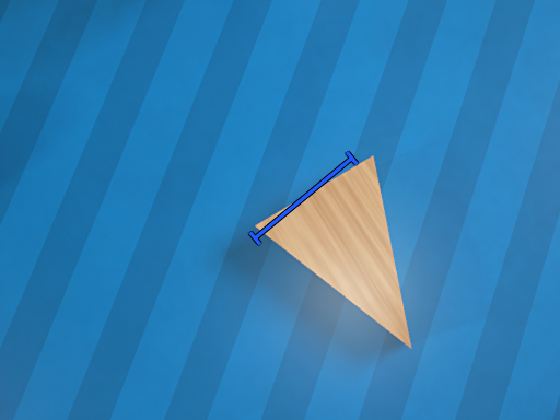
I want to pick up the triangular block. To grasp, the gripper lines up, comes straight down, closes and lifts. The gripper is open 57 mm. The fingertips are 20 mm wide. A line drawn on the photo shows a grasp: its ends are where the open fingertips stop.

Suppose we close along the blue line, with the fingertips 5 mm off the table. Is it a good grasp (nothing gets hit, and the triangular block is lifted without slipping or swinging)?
No
